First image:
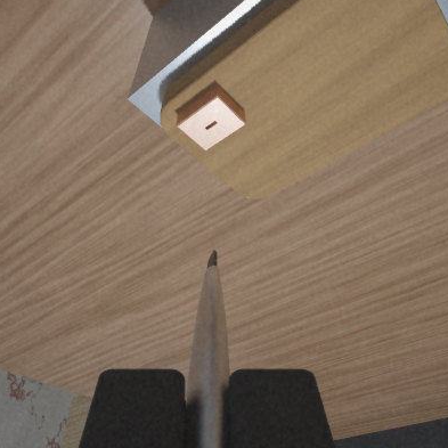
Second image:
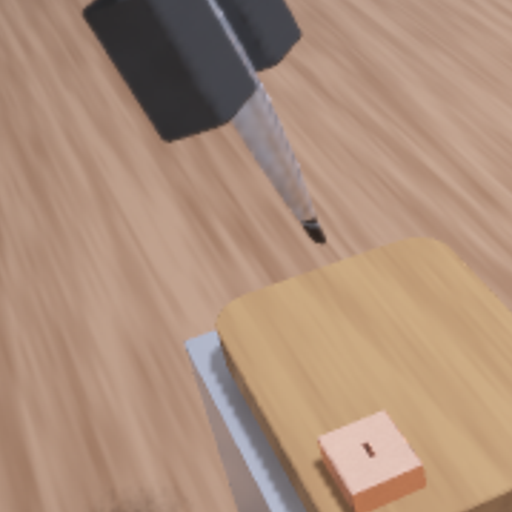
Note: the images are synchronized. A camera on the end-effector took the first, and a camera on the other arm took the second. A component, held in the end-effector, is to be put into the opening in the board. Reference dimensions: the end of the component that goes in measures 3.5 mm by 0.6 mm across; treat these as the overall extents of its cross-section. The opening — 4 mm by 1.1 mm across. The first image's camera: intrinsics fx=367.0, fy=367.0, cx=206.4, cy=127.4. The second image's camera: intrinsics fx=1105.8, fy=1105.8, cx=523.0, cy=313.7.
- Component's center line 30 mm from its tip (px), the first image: (207, 421)
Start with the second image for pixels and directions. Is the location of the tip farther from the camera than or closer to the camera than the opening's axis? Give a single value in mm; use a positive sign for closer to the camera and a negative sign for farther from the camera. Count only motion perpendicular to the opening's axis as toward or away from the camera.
-0.3
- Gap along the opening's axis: 43.8 mm
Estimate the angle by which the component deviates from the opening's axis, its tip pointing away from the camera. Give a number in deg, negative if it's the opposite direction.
-5
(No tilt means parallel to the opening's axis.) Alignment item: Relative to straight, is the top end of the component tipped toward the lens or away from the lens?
The top end is tipped 5° away from the lens.
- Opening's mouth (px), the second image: (368, 449)
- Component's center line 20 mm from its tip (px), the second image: (260, 130)
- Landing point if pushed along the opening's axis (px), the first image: (210, 122)
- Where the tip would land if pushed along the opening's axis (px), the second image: (363, 449)
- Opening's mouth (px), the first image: (211, 125)
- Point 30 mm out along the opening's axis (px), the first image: (212, 203)
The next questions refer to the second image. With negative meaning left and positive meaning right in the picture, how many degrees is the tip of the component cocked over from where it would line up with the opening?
14°
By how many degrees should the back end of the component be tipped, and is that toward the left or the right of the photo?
14°, toward the right.
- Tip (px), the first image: (212, 254)
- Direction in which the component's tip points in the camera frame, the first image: [0.04, -0.39, 0.92]
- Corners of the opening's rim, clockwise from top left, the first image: (205, 128), (215, 120), (217, 123), (207, 130)
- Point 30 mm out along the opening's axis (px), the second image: (341, 314)
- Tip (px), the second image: (320, 242)
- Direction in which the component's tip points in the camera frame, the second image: [0.32, 0.76, 0.57]
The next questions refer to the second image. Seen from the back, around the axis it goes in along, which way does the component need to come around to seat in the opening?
Clockwise
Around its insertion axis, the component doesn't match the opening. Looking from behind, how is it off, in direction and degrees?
Counter-clockwise by 25°
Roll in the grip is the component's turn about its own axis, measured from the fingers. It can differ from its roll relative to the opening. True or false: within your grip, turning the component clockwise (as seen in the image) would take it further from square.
True
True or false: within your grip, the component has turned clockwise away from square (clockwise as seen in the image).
True
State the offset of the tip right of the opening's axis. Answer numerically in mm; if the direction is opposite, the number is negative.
-1.0
